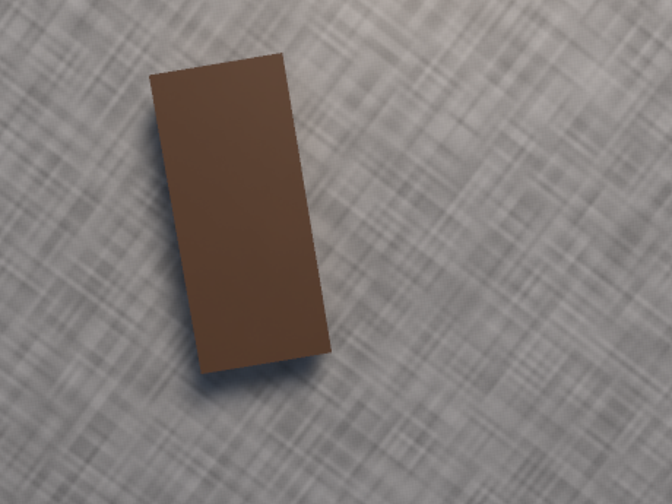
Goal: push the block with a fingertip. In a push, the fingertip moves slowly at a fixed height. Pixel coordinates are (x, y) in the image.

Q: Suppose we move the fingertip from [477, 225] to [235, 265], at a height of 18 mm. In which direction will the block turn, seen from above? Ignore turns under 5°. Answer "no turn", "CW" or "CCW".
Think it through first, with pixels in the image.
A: In the image, it goes mostly left.
The center of mass is at [243, 215].
The push's line passes below the center of mass.
Pushing left, below the center of mass, turns it clockwise.
Answer: CW
